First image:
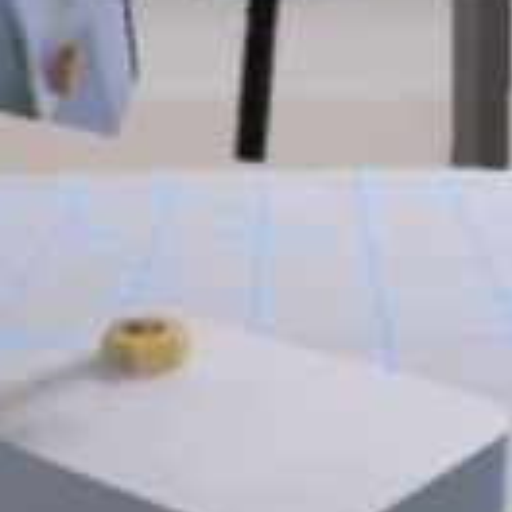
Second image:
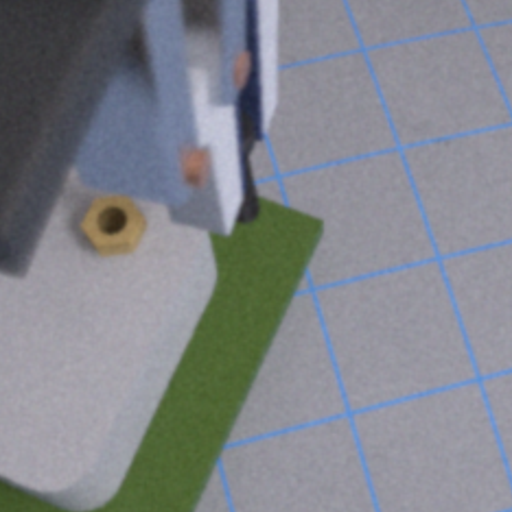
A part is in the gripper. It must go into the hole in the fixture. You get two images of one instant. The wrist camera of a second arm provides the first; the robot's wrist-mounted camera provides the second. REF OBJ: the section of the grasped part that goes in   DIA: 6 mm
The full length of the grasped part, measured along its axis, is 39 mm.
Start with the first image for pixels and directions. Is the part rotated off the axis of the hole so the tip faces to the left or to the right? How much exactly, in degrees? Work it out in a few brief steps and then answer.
Tip at (249, 159)
20 mm back along its center line: (259, 43)
If it were straight, that would be at (247, 41)
The difference has a component of 11.9 px to the right
At about 6.05 px/mm, that's 11.9 / 6.05 = 2.0 mm
Its rear end leans asin(2.0 / 20) = 6° that way, so its tip points to the left
Answer: Left, 6 degrees

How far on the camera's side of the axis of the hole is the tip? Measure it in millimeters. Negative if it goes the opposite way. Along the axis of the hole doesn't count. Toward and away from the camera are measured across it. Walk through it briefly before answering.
The first image: tip at (249, 159), hole at (144, 328)
The second image: tip at (244, 210), hole at (111, 220)
Let g be the gap along the axis, d the offset away from the first image's camera, and s the offset to the right in the first image
s ≈ 17.8 mm
In the first image it looks 27.9 mm out along the axis: 0.94 g + 0.33 d - 0.02 s = 27.9
In the second image it looks 23.8 mm across the axis (right is positive): 1.0 d - 0.09 s = 23.8
Solving: g = 21.1 mm, d = 25.4 mm
Answer: -25.4

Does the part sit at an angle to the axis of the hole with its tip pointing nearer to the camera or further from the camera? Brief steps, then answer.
If it were straight, the part would be seen about 78° from end-on
It's seen about 75° from end-on
Its rear end leans 78 - 75 = 3° nearer to the camera, so its tip points further from the camera
Answer: Further

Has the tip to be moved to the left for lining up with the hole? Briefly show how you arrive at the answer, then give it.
Tip at (249, 159), hole at (144, 328)
Gap along the axis ≈ 21.0 mm
Pushed straight in, it lands at (251, 277)
Its miss has a component of 108.7 px to the right
Scale that way ≈ 6.09 px/mm
Offset = 108.7 / 6.09 = 17.8 mm
Answer: Yes
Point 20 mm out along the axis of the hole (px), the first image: (138, 203)
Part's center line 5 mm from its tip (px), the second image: (242, 201)
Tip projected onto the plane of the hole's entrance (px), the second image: (250, 252)

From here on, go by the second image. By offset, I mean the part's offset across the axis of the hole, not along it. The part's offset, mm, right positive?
26.2 mm

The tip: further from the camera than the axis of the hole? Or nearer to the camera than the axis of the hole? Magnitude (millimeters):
Nearer, 16.7 mm

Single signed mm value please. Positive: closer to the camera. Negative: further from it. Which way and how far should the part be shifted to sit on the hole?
-16.7
